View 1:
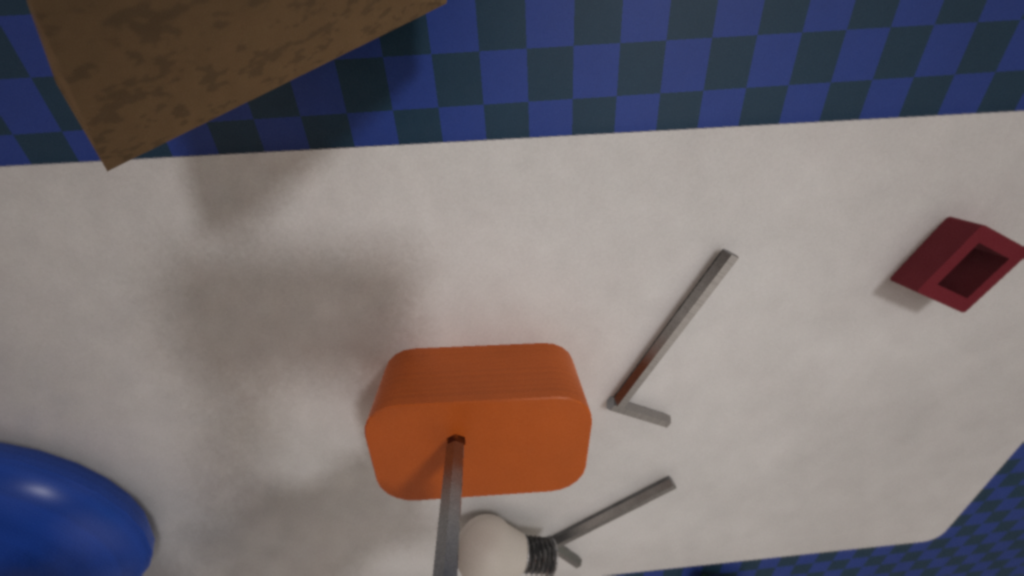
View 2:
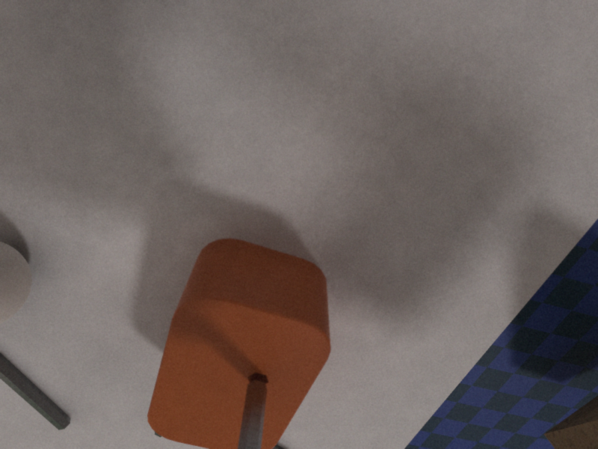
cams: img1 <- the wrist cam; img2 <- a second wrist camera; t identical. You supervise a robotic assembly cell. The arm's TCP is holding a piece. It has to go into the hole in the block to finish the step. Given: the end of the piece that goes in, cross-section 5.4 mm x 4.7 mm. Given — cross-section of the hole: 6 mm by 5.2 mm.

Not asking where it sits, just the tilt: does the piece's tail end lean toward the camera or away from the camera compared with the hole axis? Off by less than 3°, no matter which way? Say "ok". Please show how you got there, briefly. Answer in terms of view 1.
If it were straight, the piece would be seen about 51° from end-on
It's seen about 51° from end-on
Its tail end leans 51 - 51 = 0°
Answer: ok
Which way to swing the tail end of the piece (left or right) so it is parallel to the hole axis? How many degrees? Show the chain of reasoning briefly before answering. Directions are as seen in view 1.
Leading end at [455, 446]
30 mm back along its center line: [445, 568]
If it were straight, that would be at [445, 568]
The difference has a component of 0.1 px left
At about 4.89 px/mm, that's 0.1 / 4.89 = 0.0 mm
Its tail end leans asin(0.0 / 30) = 0° that way
Answer: 0°
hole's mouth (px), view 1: [456, 441]
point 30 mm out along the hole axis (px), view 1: [446, 559]
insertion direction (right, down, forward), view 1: [-0.07, -0.46, 0.89]
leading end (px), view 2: [257, 385]
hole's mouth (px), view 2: [258, 379]
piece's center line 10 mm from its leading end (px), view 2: [252, 421]
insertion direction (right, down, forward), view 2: [0.02, -0.52, 0.85]
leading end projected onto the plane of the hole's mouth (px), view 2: [258, 379]
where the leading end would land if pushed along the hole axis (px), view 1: [455, 441]
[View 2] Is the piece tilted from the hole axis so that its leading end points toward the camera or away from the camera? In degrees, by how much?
0°
